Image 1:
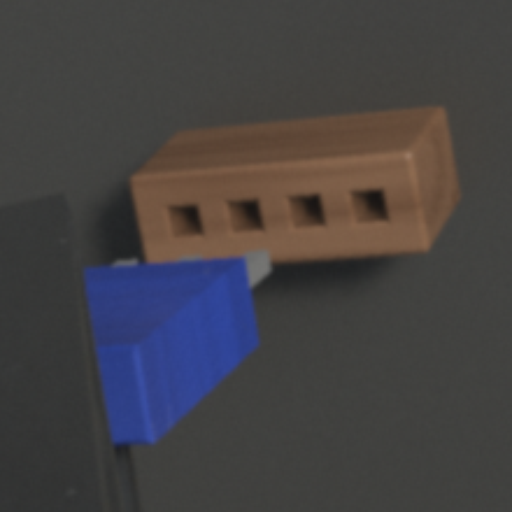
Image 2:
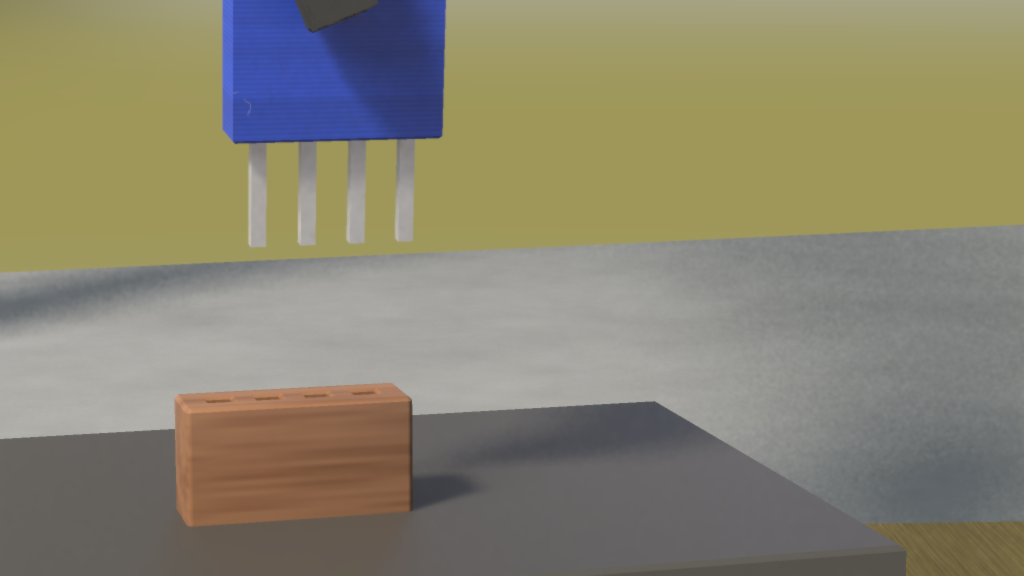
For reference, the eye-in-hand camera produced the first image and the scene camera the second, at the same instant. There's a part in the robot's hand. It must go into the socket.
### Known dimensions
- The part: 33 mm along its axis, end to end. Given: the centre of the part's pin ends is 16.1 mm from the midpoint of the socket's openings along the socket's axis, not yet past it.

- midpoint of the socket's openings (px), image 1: [274, 215]
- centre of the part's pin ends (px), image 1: [160, 268]
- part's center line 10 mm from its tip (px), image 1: [112, 304]
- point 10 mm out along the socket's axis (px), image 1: [237, 260]
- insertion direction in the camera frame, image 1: [0.37, -0.27, 0.89]
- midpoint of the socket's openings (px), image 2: [293, 395]
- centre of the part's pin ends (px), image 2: [331, 242]
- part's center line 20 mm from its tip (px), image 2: [333, 48]
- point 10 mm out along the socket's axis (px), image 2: [292, 299]
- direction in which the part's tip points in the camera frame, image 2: [-0.03, 0.97, 0.26]
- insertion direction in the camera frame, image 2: [0.00, 0.99, 0.16]
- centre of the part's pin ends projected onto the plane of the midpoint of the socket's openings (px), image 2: [332, 397]
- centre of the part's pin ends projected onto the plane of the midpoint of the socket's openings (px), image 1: [225, 195]
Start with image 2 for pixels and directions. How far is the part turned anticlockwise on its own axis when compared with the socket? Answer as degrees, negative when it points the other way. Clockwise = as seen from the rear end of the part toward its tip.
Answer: 0.0
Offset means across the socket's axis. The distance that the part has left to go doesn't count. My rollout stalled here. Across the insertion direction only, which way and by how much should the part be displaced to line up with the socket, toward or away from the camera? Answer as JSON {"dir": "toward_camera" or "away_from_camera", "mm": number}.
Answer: {"dir": "away_from_camera", "mm": 1}
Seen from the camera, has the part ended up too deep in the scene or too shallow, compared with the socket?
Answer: Too shallow
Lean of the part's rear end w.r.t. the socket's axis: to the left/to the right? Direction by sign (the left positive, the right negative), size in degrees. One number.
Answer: -1.2
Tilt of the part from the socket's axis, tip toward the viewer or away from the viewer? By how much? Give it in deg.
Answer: away, 6.1°
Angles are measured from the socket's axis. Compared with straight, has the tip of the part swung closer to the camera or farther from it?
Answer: farther
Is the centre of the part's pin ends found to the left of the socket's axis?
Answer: no
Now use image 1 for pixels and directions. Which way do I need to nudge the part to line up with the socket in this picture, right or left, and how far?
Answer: Right, 4 mm
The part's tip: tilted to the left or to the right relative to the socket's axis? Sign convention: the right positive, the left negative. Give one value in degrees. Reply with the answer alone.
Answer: 1.3
